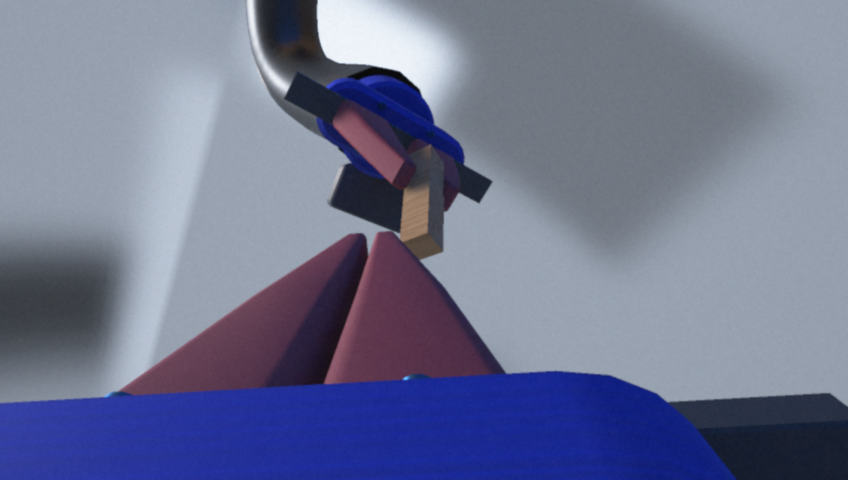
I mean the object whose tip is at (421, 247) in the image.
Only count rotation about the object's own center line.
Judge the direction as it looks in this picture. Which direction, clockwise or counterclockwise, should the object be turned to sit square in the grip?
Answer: counterclockwise
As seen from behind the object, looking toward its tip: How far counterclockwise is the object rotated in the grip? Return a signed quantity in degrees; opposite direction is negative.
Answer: 27
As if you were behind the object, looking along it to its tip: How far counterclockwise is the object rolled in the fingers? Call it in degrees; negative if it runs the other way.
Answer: 27
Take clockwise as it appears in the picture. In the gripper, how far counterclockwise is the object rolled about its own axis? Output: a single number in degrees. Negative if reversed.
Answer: -27
